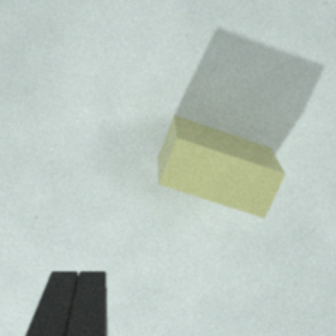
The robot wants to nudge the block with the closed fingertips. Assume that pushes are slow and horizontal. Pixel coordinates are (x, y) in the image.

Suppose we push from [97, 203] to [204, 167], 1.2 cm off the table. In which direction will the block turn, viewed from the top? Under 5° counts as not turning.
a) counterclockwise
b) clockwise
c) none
b
